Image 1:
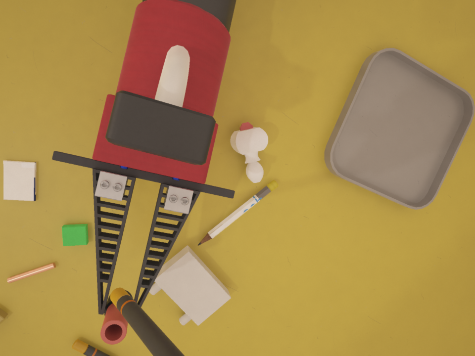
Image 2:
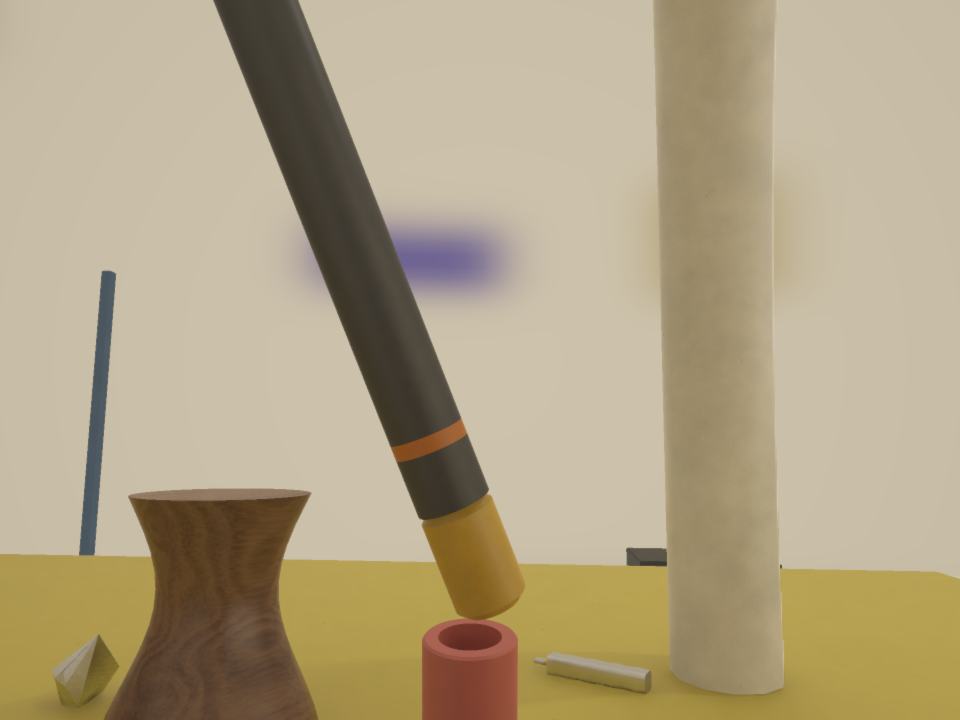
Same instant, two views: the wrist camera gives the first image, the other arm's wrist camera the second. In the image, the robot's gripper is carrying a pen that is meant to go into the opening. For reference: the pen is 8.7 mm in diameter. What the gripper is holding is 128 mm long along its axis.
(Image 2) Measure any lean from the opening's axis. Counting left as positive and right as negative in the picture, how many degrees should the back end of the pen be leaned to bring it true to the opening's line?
-21°
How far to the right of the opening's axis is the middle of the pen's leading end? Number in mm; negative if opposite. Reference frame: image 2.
3.2
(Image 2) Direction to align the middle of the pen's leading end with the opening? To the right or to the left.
Left
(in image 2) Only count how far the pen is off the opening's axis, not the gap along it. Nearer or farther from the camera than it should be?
nearer
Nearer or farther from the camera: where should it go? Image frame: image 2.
farther
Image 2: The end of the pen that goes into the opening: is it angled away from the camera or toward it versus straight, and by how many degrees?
Away from the camera, 2°
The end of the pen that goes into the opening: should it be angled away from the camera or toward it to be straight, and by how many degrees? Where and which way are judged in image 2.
Toward the camera, 2°
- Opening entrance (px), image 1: (113, 332)
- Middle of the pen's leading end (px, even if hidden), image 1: (117, 294)
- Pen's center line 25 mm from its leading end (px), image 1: (132, 312)
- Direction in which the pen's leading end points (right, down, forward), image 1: [-0.59, -0.08, 0.81]
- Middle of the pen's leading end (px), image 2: (493, 604)
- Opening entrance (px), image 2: (470, 636)
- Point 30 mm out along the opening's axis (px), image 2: (470, 449)
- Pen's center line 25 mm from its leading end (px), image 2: (415, 404)
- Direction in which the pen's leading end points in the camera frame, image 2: [0.36, 0.93, 0.05]
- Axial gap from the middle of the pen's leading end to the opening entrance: 16.3 mm
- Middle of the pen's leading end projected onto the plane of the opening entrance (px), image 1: (120, 284)
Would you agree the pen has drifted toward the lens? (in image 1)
Yes
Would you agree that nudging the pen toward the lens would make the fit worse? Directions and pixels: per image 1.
Yes
